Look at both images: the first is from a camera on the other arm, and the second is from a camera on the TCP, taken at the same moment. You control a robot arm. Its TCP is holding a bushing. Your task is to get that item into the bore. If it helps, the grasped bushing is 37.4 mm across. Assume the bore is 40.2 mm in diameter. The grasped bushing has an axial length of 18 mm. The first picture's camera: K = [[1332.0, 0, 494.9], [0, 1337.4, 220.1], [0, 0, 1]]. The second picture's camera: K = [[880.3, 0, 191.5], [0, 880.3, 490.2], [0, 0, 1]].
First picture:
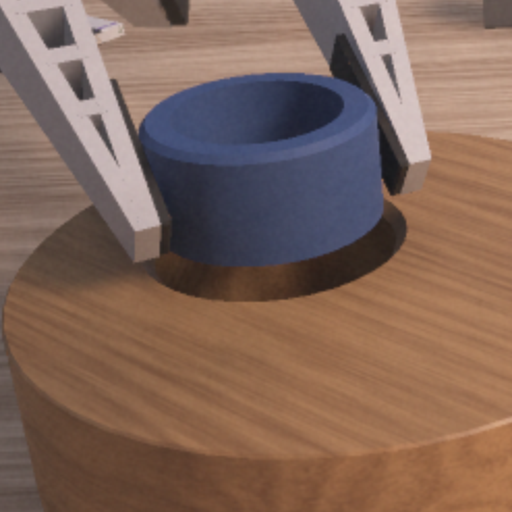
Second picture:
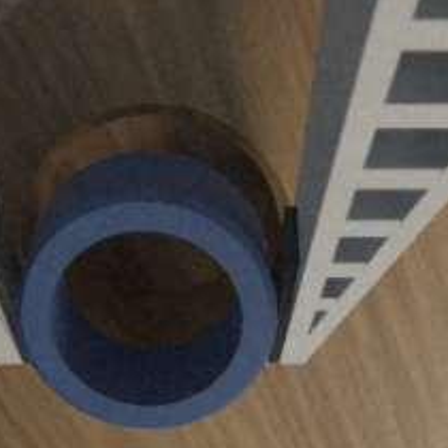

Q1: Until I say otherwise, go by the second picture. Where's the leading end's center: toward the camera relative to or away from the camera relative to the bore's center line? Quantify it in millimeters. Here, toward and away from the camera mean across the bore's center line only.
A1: 2 mm away
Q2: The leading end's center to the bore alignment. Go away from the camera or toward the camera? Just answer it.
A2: toward
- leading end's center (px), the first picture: x=270, y=212
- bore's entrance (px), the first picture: x=275, y=236
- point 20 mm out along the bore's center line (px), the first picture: x=262, y=125
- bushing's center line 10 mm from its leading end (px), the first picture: x=263, y=156
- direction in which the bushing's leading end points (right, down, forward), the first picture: [0.04, 0.90, 0.44]
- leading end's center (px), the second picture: x=150, y=271
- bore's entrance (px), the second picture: x=157, y=248
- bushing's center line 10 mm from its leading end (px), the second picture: x=148, y=299
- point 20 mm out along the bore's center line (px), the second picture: x=153, y=303
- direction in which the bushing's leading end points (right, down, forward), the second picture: [0.00, -0.61, 0.79]
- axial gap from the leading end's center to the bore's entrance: 5 mm
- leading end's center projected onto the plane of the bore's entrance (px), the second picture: x=152, y=258
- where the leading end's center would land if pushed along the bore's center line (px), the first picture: x=273, y=241
